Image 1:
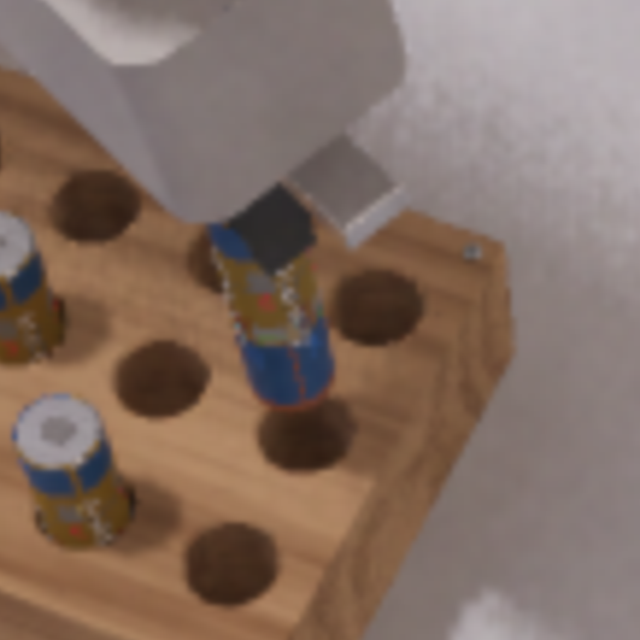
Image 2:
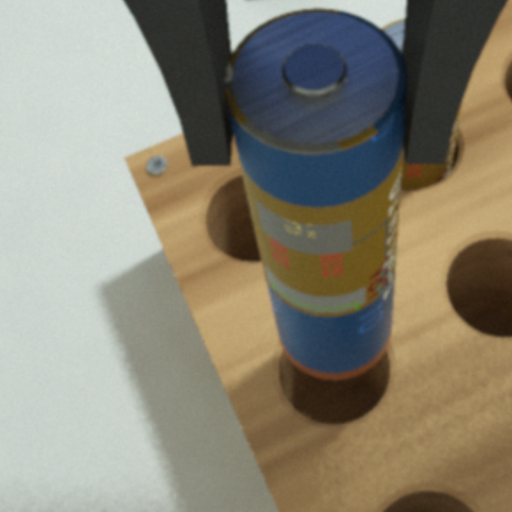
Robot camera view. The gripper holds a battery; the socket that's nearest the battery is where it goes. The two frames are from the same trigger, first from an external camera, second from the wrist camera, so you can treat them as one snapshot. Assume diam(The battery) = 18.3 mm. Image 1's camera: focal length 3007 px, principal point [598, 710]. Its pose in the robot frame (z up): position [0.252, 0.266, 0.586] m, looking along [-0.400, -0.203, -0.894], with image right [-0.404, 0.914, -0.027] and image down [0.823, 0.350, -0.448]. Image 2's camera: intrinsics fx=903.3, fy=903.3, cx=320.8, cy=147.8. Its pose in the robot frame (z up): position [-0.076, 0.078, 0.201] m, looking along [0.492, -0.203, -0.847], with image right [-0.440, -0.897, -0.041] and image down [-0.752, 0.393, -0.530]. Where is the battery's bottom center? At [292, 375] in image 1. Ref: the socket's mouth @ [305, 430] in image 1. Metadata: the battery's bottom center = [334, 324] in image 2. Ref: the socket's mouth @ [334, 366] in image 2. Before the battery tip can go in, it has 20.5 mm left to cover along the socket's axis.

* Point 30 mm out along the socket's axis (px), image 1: [288, 352]
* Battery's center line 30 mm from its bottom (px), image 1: [272, 294]
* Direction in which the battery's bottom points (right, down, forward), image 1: [0.04, 0.44, 0.90]
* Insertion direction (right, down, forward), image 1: [0.03, 0.45, 0.89]
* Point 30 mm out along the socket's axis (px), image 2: [328, 301]
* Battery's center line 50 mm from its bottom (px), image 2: [321, 156]
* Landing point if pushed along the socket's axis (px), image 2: [338, 366]
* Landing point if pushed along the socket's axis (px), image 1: [303, 428]
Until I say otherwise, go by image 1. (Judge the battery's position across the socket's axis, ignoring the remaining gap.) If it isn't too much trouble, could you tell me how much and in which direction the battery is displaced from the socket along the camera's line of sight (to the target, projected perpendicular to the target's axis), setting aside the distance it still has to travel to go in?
0.6 mm away from the camera
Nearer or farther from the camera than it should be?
farther
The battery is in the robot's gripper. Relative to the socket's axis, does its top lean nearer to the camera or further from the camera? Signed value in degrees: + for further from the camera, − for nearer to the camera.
-1
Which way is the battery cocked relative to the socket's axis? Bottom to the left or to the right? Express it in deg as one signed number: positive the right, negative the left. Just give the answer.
1
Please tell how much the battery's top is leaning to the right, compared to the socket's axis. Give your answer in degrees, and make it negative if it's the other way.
-1
